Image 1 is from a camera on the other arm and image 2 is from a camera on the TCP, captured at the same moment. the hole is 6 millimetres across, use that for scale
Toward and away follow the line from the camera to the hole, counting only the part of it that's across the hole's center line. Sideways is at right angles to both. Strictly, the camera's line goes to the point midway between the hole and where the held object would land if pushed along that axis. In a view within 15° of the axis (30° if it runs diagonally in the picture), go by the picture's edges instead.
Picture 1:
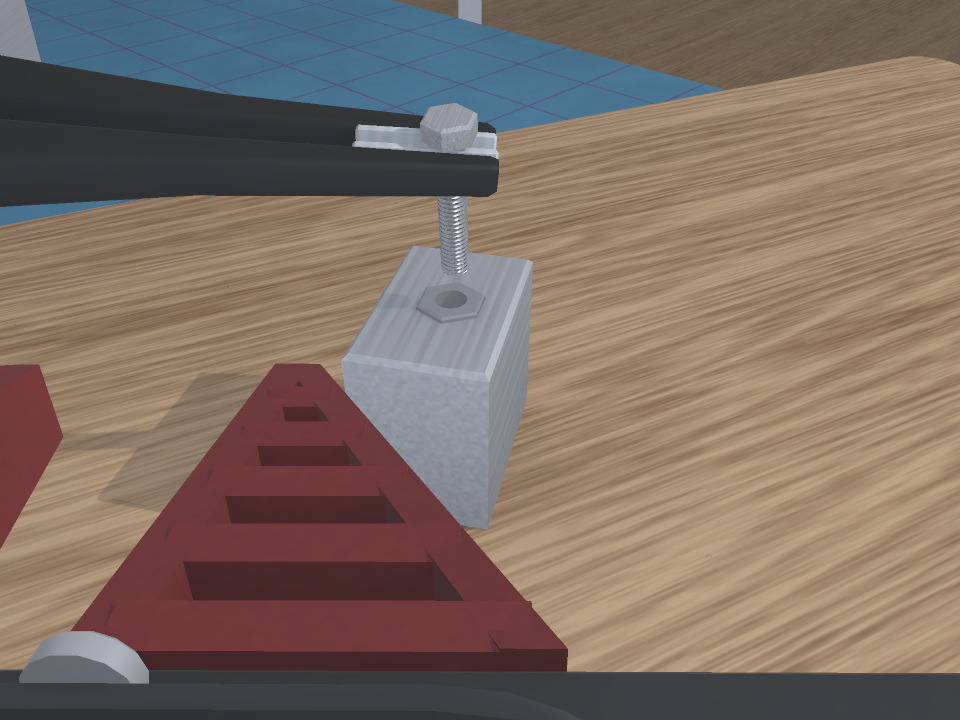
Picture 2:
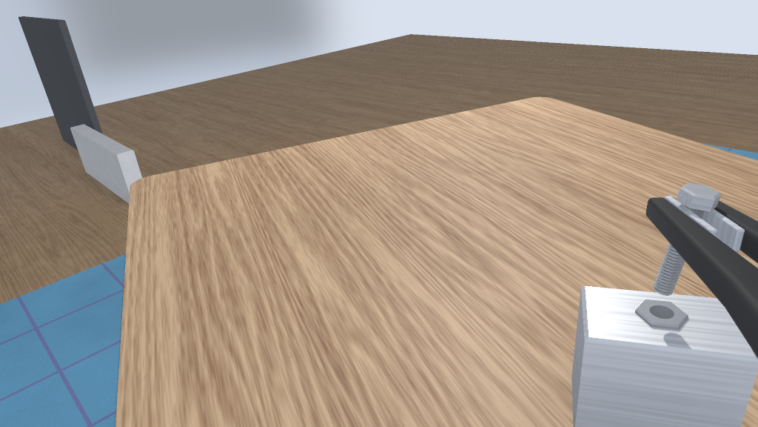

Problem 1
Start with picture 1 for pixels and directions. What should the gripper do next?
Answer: Swing the held screw's top 9 deg further from the camera, pivoting on its leading end. Move the held screw 0.9 mm to the left. Then push it straight in.
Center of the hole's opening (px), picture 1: (450, 299)
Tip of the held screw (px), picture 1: (455, 267)
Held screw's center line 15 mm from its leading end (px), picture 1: (452, 196)
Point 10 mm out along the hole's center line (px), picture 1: (449, 250)
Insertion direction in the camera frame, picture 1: [0.00, 0.79, 0.61]
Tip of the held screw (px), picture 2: (662, 290)
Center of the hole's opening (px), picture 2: (661, 311)
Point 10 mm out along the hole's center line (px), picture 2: (667, 280)
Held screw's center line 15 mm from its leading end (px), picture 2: (681, 241)
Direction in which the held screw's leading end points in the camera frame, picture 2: [-0.07, 0.88, 0.46]
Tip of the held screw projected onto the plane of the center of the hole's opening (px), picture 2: (658, 309)
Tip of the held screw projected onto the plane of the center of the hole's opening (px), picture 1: (455, 297)
